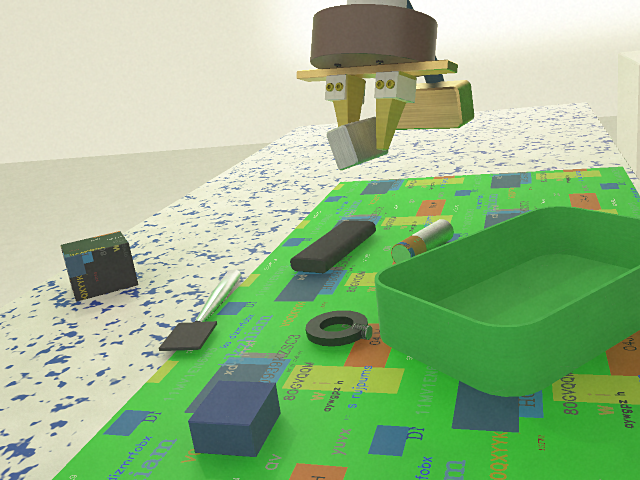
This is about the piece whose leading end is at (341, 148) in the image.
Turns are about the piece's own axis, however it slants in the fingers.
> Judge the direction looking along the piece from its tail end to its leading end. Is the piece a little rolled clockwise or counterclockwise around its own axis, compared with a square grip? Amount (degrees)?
Clockwise, 18°

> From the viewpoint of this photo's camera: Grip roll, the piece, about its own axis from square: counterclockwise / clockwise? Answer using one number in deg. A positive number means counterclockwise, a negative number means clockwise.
18

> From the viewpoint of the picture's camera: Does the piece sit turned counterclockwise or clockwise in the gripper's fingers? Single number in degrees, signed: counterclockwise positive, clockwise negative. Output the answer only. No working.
18

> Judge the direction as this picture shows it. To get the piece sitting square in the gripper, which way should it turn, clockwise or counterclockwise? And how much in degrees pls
Clockwise, 18°
